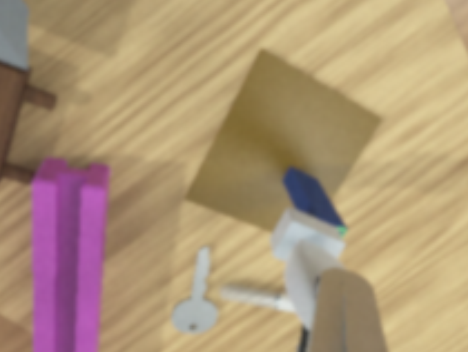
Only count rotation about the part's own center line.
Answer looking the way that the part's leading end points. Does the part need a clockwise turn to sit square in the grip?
no
